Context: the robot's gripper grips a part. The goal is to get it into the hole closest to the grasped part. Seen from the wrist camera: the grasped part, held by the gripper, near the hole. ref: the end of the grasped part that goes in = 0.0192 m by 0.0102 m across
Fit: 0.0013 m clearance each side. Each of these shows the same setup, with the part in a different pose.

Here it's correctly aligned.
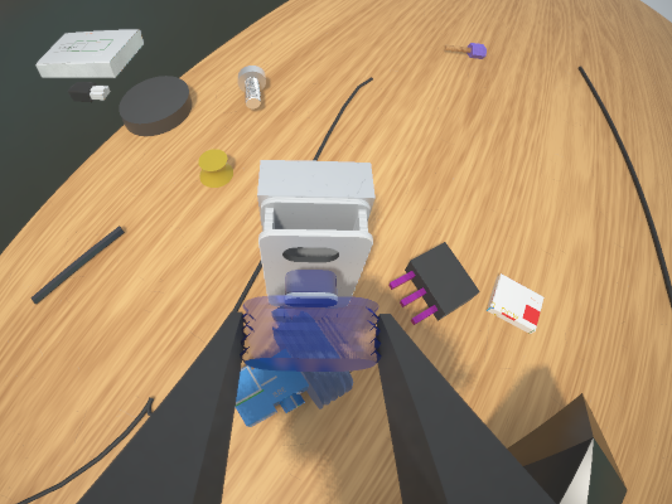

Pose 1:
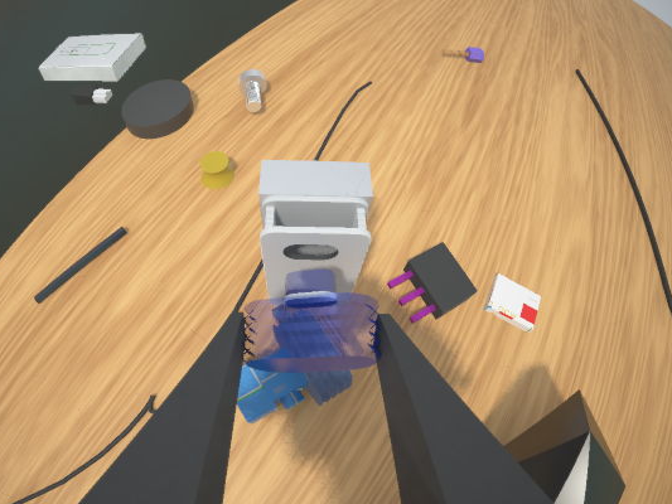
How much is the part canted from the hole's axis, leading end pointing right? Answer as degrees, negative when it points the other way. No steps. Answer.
0.0

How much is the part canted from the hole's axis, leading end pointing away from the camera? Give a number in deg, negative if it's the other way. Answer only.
0.0

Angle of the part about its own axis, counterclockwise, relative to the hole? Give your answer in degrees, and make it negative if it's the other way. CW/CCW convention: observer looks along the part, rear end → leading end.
16.0

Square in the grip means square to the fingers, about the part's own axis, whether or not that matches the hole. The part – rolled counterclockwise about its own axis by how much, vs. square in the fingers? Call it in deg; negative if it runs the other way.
16.0
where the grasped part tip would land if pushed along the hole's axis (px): (310, 249)

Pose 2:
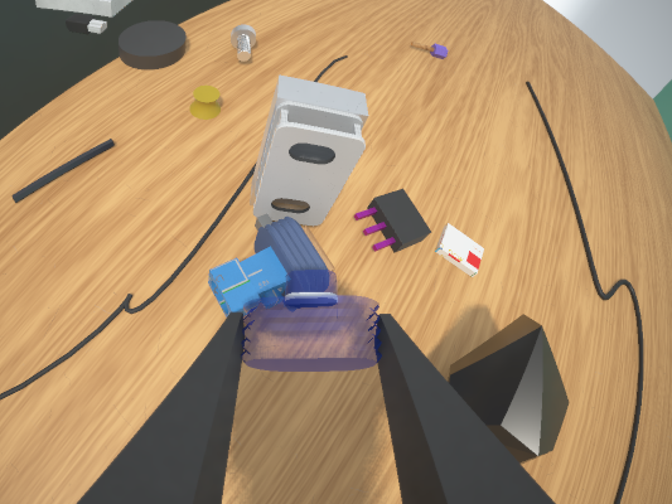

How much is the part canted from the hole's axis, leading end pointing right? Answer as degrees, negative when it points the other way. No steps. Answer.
0.0

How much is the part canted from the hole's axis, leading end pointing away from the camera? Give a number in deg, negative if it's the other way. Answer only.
0.0

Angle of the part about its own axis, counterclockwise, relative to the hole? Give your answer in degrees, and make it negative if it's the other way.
19.2

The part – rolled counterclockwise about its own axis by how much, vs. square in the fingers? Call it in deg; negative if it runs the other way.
6.2
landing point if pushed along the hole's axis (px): (310, 151)

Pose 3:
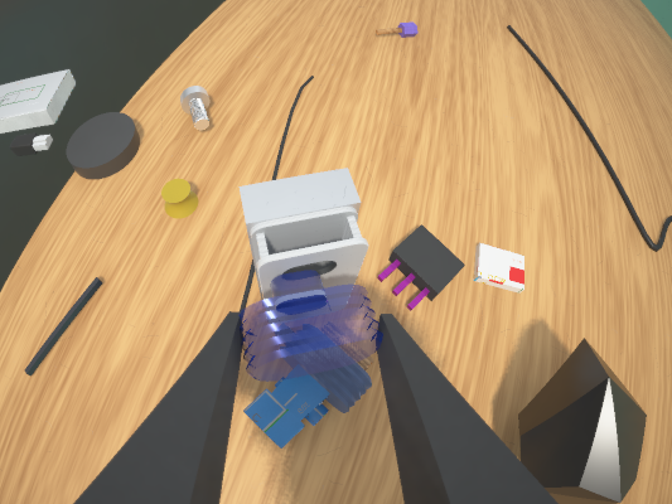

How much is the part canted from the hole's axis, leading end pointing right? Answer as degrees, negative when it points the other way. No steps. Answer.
-1.9

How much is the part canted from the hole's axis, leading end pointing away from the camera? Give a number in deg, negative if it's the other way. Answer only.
7.2

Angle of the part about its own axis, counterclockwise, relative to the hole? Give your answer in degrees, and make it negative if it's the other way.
-6.0

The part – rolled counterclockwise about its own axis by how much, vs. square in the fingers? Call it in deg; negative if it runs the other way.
-4.1
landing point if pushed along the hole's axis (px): (293, 273)
